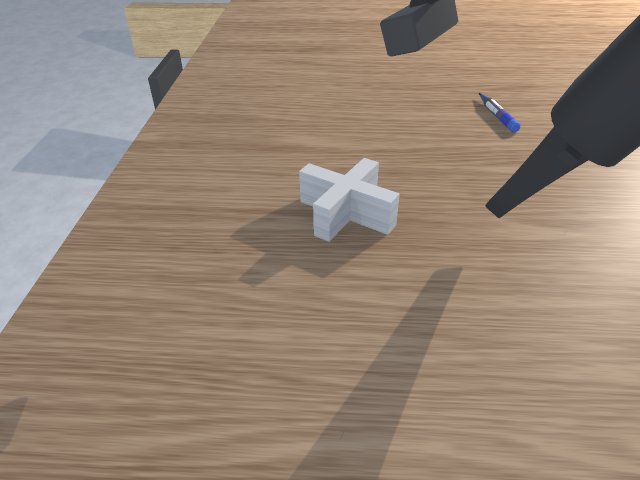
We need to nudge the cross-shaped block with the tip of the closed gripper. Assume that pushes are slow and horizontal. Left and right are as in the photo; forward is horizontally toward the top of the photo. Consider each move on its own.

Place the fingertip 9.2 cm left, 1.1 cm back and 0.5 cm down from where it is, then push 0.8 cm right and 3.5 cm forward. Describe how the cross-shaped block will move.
It slides, and turns counterclockwise by about 25° (seen from above).

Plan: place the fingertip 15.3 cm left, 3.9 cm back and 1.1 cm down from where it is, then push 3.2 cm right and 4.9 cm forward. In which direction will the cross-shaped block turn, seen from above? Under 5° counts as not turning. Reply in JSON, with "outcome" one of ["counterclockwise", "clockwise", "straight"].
{"outcome": "straight"}

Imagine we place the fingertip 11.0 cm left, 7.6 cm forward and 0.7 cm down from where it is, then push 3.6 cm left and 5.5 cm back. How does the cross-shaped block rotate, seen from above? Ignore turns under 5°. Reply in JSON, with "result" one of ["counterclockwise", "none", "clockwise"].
{"result": "counterclockwise"}
